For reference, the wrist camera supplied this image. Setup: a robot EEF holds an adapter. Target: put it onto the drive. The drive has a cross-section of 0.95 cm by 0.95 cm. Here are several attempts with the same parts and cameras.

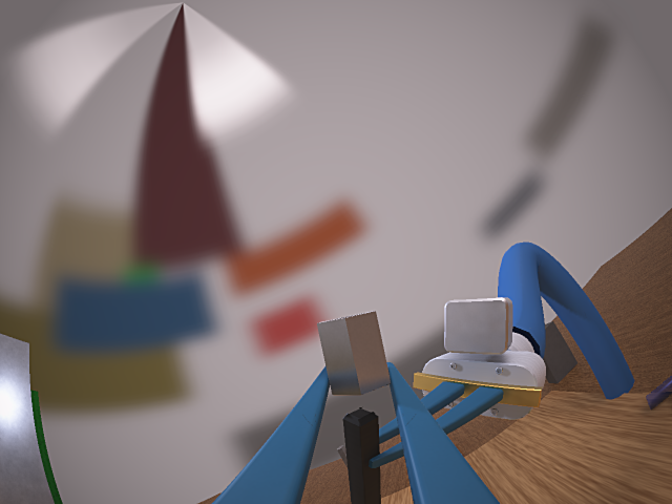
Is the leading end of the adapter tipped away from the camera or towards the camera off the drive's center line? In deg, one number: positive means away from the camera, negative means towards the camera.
-7.6

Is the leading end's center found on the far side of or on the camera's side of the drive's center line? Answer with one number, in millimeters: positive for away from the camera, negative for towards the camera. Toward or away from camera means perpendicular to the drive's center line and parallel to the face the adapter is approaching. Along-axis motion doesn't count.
0.7

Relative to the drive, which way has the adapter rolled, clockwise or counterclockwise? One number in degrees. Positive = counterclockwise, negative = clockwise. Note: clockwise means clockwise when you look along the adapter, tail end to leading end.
16.0

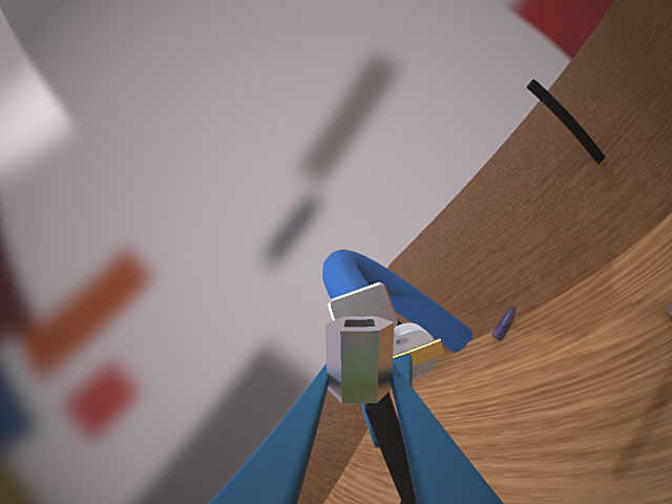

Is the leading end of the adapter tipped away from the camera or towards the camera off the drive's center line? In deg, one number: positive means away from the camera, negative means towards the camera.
2.8

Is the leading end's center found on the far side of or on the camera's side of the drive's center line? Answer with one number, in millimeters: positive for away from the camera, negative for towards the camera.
0.8

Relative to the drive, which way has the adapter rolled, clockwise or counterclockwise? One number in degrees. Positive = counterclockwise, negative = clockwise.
0.0

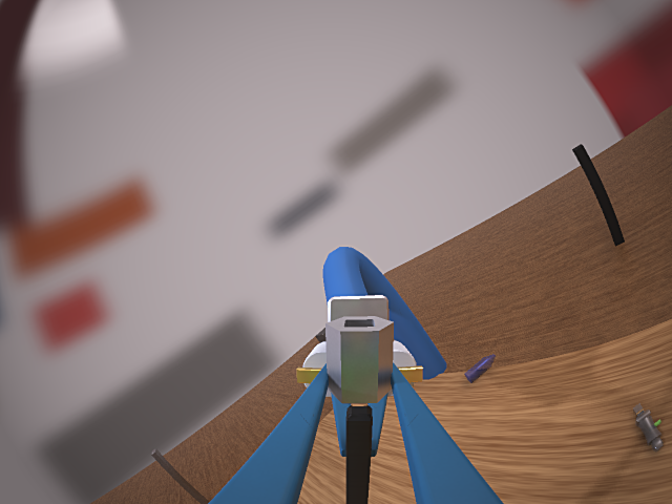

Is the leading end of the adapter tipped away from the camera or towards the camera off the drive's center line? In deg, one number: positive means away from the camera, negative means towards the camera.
0.0

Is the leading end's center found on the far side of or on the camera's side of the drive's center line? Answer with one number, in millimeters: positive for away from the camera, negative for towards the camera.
0.0

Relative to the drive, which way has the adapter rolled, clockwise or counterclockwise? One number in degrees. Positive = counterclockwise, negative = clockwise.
0.0

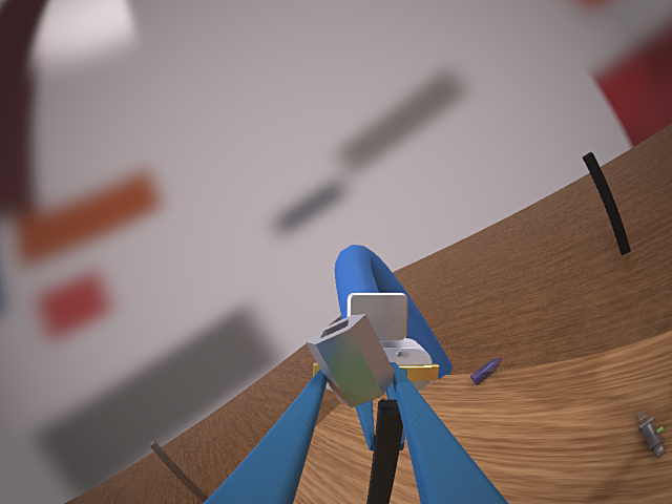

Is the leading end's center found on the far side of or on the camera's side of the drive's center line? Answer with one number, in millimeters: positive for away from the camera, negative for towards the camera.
-2.5

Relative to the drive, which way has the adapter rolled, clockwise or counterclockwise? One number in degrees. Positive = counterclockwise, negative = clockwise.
1.1

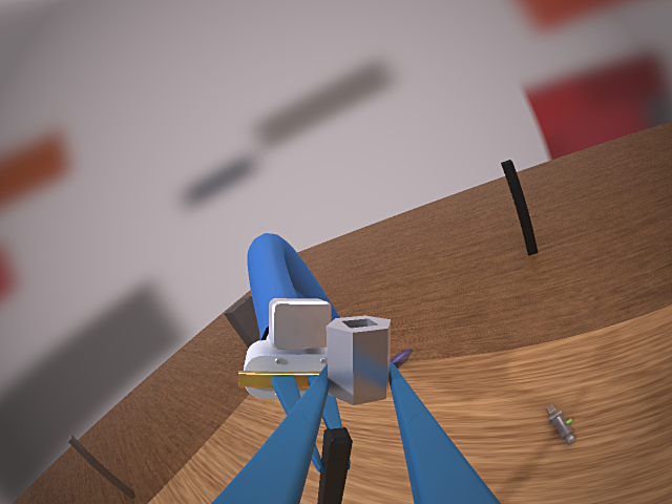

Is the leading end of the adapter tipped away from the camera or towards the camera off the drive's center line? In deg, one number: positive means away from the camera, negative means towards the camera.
-3.2

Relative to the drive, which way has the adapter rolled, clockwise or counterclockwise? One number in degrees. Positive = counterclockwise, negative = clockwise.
0.5

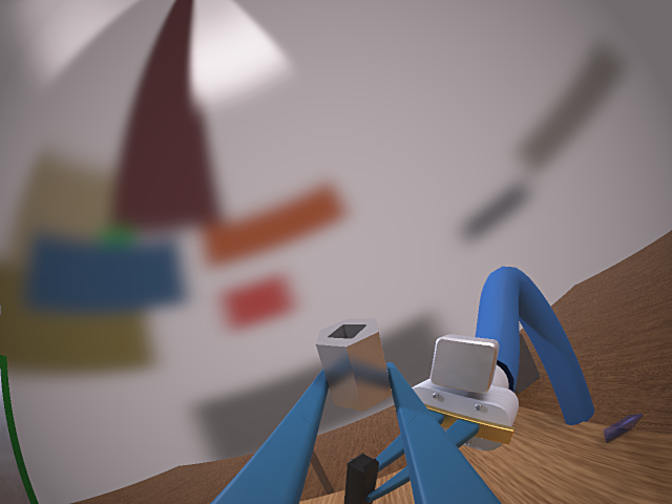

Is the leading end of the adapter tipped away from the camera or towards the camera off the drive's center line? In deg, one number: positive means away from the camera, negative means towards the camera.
9.4

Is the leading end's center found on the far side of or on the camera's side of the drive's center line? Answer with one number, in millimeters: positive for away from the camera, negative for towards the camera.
1.9

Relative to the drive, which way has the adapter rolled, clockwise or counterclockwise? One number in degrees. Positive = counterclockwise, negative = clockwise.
10.6
